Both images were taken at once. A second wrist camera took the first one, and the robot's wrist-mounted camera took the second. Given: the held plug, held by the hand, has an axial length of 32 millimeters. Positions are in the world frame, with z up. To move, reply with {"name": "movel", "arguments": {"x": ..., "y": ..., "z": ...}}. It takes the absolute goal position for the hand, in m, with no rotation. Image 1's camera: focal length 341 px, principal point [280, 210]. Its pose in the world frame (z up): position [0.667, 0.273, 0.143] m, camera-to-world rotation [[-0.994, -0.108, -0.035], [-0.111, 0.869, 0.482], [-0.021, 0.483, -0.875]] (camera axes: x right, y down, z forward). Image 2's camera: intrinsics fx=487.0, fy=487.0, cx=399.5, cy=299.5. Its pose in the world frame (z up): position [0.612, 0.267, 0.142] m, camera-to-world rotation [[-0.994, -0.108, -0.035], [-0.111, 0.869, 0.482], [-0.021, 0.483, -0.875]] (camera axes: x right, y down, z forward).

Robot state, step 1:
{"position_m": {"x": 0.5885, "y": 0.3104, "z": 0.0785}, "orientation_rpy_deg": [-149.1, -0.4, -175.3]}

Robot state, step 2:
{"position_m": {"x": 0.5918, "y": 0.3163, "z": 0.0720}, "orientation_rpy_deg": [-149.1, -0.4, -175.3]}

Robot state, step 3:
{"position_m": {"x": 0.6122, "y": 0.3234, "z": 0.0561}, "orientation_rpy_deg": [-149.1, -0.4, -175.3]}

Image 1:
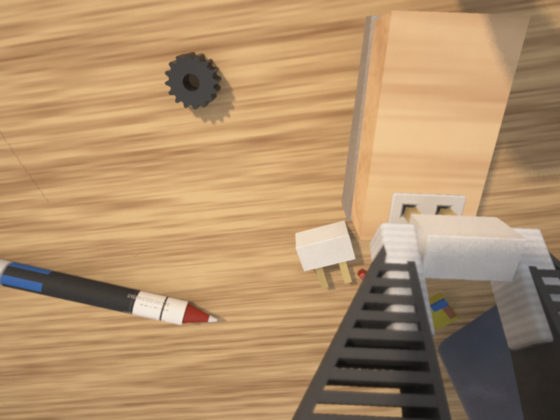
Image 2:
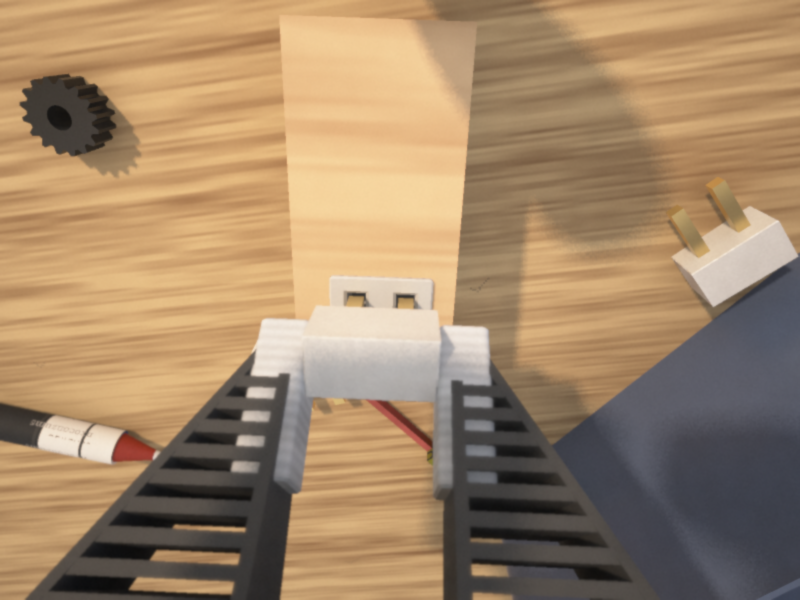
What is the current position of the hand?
{"x": 0.6122, "y": 0.3234, "z": 0.0561}
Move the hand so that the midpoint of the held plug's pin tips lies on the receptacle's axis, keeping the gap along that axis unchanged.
{"name": "movel", "arguments": {"x": 0.6123, "y": 0.3234, "z": 0.0561}}
